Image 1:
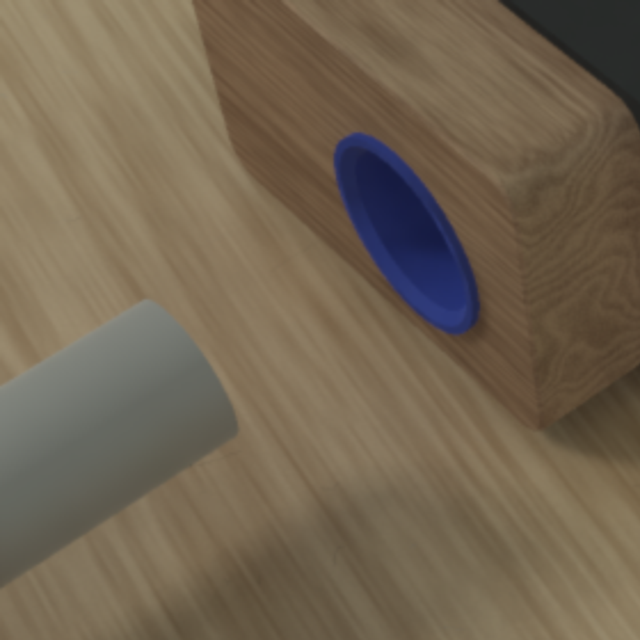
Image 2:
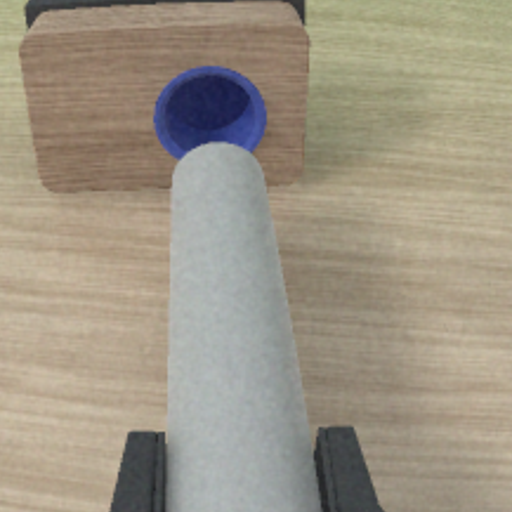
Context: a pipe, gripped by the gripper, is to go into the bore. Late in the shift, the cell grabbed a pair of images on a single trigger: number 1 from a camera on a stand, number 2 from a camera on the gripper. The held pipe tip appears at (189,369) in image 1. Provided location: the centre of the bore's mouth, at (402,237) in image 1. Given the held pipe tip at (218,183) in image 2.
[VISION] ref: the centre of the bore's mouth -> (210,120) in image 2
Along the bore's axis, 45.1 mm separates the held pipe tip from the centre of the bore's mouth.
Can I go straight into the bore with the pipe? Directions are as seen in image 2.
Yes. It's lined up and straight, so push it straight in.
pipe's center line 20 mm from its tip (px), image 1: (87,433)
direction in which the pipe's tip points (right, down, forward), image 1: [0.74, -0.55, 0.39]
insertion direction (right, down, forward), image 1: [0.74, -0.55, 0.38]
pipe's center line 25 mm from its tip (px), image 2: (222,232)
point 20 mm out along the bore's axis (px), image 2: (212,146)
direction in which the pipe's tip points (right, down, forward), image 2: [0.01, -0.62, 0.78]
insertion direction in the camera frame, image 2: [0.02, -0.62, 0.78]
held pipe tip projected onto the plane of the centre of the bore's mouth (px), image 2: (213,117)
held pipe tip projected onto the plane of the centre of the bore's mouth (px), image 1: (404,236)
